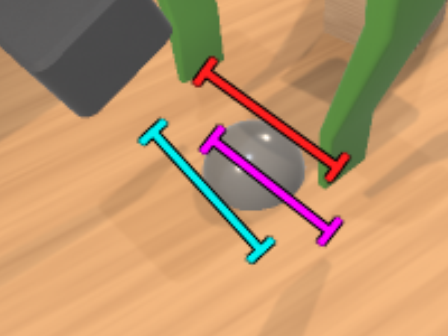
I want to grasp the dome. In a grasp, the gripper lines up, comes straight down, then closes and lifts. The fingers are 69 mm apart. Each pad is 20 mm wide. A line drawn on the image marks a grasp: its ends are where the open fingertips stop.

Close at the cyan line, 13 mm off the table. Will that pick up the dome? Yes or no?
No
